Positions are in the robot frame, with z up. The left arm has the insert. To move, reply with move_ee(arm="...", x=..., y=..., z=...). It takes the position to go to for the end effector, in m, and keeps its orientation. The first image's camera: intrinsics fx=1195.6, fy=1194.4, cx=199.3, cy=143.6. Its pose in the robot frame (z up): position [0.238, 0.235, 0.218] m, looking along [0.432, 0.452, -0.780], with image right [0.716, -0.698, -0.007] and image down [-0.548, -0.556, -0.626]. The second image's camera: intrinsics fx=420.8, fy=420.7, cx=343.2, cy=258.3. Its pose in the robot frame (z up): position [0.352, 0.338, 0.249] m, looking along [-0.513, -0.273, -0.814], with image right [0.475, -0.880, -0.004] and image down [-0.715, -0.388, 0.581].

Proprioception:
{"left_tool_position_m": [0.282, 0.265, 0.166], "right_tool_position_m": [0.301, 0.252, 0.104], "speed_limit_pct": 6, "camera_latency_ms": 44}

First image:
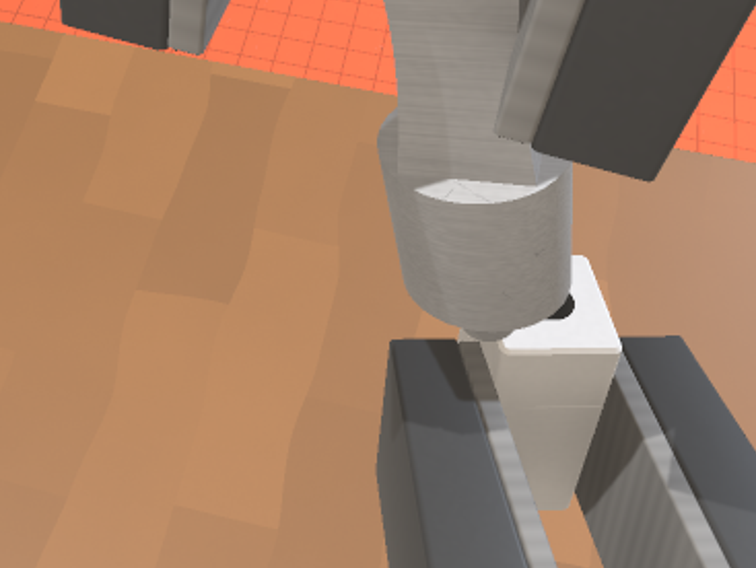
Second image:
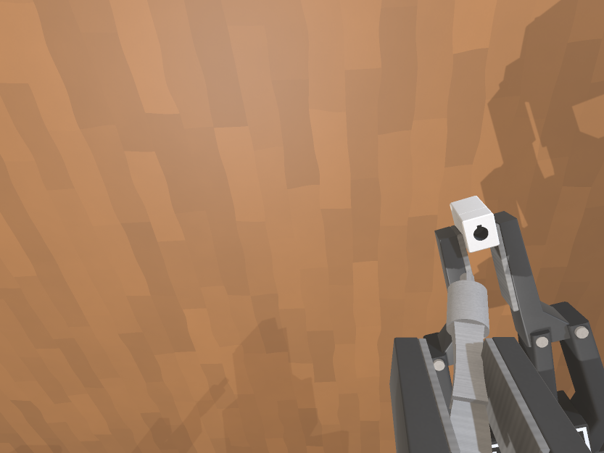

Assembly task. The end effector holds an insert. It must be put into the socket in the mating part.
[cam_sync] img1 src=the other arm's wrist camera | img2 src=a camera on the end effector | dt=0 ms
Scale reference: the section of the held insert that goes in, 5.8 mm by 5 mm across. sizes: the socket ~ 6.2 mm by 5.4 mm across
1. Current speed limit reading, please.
6%

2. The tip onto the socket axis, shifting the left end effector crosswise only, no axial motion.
move_ee(arm="left", x=0.296, y=0.266, z=0.163)
